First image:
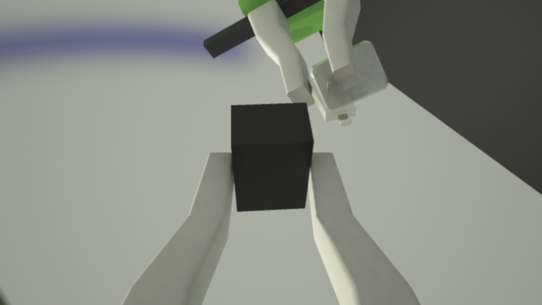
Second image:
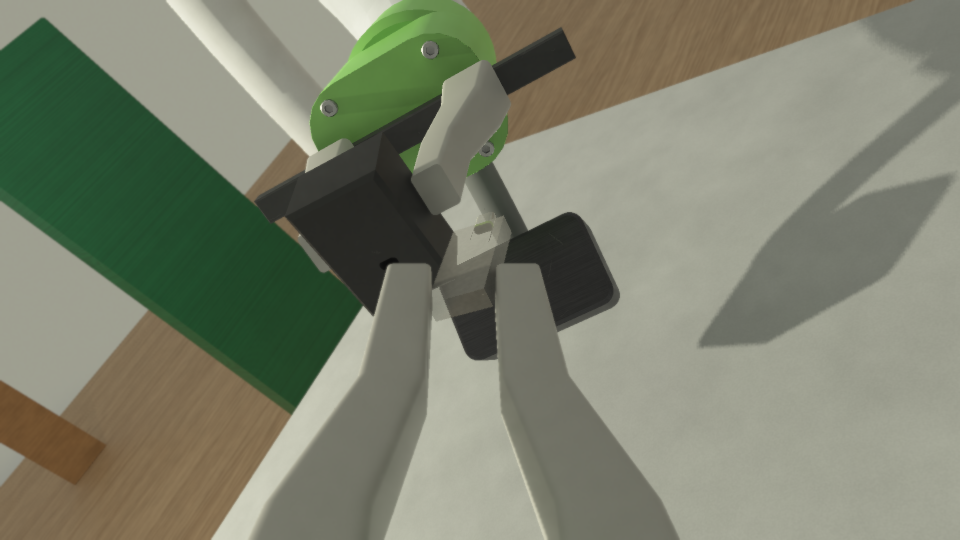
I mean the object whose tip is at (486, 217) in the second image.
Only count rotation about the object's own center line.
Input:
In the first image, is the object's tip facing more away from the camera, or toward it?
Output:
toward
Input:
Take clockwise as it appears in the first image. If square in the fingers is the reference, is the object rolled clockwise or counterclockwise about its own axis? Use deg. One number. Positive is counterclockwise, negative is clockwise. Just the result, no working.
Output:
-24.9
